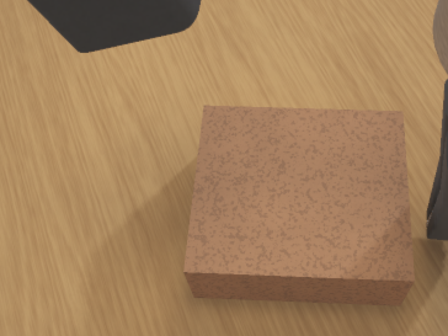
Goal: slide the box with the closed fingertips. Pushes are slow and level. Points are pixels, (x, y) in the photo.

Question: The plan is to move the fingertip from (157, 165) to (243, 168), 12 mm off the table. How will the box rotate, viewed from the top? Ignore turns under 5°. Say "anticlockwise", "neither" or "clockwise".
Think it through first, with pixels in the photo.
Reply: In the photo, it goes mostly right.
The center of mass is at (299, 203).
The push's line passes above the center of mass.
Pushing right, above the center of mass, turns it clockwise.
Answer: clockwise
